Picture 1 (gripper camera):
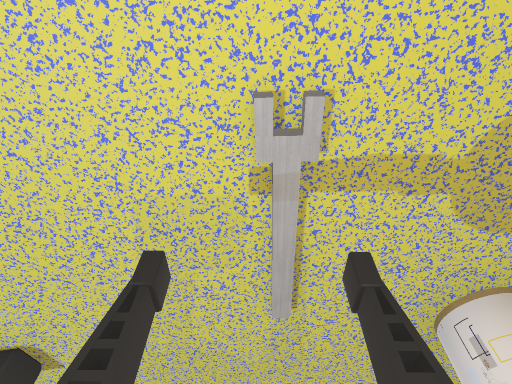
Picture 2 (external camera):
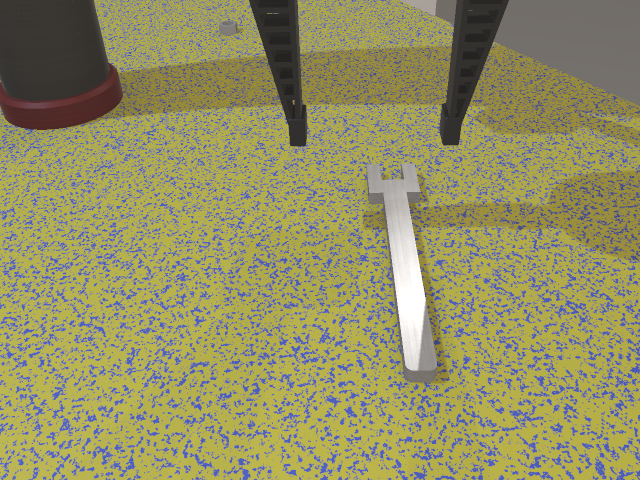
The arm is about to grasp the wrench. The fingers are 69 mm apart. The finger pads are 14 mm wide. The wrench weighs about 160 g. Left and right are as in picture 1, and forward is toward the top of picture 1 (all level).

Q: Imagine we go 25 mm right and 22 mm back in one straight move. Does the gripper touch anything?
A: No
